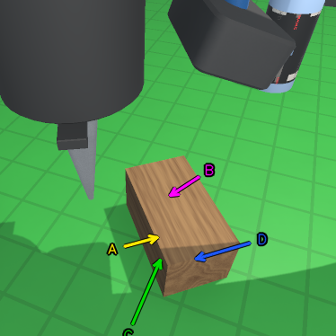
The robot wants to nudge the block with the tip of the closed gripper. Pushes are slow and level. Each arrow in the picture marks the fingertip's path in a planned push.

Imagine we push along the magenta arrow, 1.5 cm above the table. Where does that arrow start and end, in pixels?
From [198, 177] to [170, 195]

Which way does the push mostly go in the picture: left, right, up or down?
left

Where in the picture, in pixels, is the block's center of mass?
[174, 221]

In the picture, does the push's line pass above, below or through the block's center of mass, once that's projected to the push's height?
Above it

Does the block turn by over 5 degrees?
Yes
